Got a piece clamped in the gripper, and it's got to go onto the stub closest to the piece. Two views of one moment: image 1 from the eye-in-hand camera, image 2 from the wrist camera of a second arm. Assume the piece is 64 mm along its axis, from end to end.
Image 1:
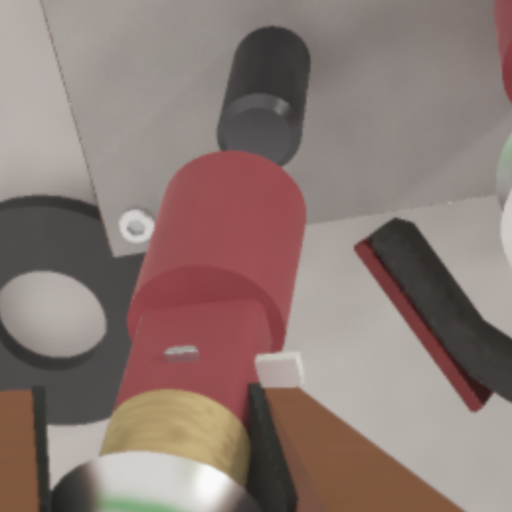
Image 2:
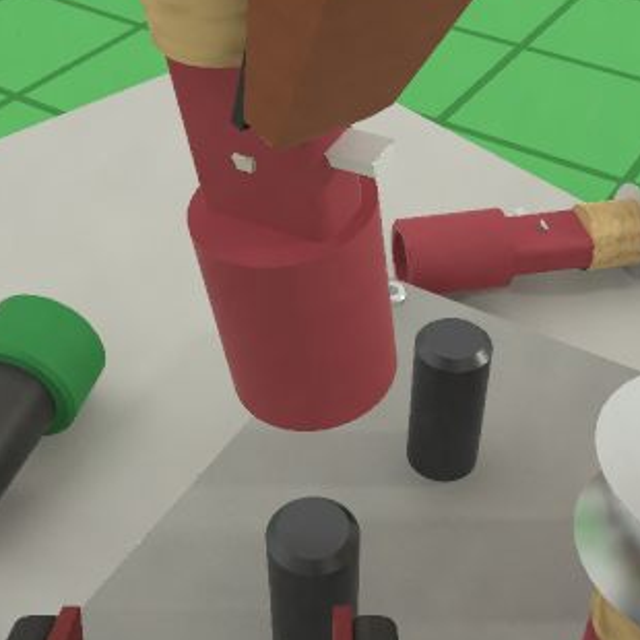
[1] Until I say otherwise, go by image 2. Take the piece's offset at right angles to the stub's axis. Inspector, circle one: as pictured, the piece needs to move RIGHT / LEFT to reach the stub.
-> Left
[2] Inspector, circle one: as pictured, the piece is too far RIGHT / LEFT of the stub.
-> Right
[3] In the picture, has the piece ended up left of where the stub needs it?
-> No
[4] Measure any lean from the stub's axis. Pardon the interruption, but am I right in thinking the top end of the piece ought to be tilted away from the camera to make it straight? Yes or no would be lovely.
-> Yes
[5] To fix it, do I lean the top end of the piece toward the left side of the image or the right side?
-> Right side
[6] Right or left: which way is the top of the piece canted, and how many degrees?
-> Left, 7 degrees
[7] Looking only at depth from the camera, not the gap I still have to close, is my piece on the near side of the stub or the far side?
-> It's on the far side.
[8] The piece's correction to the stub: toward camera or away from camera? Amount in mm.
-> Toward camera, 2 mm.
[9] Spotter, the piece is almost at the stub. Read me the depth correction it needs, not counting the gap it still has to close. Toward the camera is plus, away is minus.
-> +2 mm
